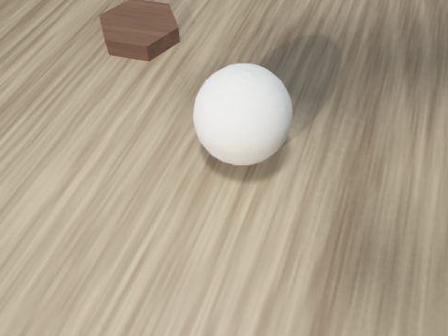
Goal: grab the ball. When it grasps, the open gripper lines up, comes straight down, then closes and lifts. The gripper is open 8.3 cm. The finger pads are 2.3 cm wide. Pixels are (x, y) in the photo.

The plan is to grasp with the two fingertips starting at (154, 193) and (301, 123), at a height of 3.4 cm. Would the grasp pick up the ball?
No
